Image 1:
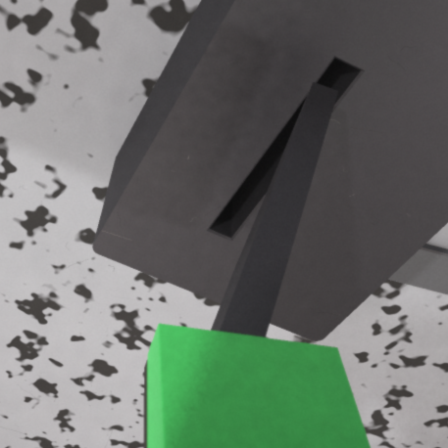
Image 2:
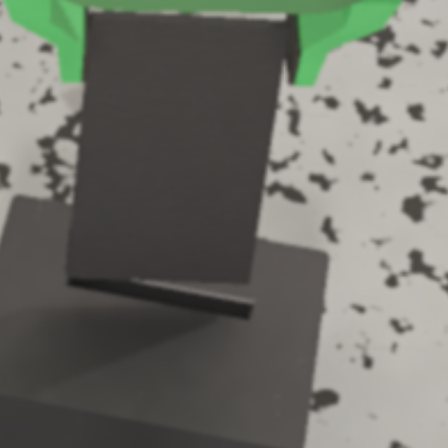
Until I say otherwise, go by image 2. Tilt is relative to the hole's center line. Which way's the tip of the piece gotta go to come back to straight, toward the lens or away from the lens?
Away

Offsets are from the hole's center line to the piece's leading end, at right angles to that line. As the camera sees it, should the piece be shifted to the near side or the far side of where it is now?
the far side

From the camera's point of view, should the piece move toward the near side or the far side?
Toward the far side.

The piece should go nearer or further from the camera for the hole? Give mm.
Further, 1.1 mm.

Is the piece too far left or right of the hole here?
left

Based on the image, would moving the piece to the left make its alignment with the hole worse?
Yes

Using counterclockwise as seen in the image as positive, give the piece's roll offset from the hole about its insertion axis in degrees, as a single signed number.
13
